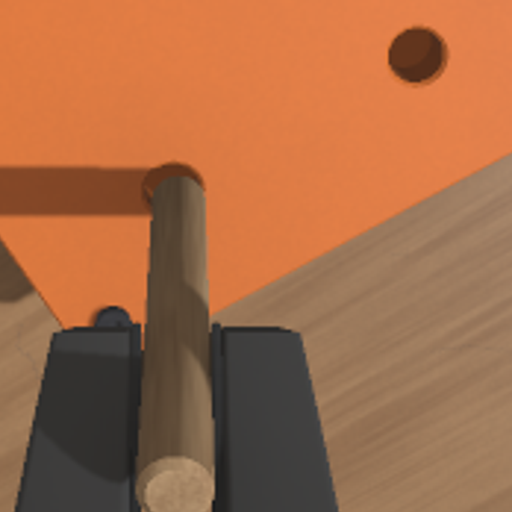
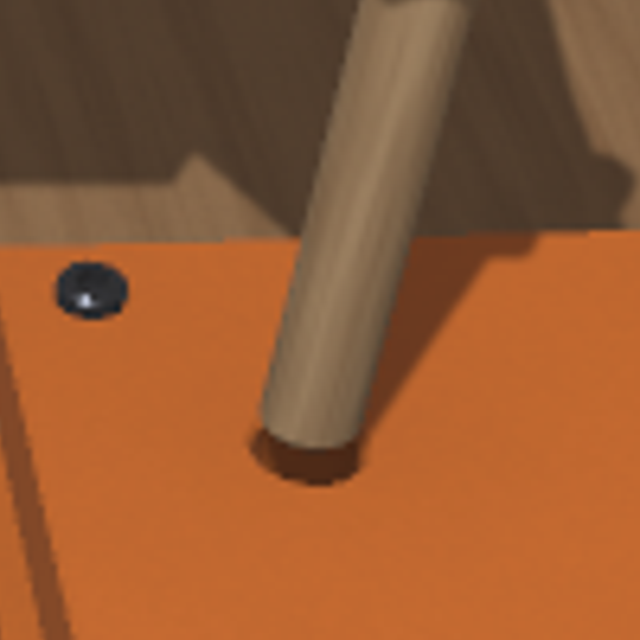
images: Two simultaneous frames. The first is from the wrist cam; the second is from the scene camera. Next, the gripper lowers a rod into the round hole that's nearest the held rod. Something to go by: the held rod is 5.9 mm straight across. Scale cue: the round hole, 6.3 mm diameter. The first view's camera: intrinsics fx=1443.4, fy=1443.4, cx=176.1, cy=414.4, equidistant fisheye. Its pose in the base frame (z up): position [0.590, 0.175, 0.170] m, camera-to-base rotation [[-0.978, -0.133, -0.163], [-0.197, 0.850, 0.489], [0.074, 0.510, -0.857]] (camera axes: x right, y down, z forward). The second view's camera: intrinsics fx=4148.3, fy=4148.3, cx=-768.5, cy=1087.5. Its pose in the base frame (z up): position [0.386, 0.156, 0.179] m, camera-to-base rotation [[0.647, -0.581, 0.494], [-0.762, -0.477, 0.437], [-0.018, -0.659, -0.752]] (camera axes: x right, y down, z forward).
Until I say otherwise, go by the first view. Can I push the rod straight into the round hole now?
No. Swing the rod's back end 4° to the right, pivoting on its tip. Then push it straight in.
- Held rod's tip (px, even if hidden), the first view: (178, 198)
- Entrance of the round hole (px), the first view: (172, 191)
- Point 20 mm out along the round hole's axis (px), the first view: (187, 266)
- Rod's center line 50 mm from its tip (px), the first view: (175, 430)
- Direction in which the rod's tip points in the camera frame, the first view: [0.01, -0.50, 0.86]
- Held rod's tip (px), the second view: (307, 427)
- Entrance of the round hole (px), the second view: (309, 445)
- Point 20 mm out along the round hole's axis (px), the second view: (374, 159)
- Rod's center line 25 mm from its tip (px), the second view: (407, 44)
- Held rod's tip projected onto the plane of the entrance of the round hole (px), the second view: (302, 449)
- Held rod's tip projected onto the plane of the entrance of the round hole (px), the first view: (177, 192)
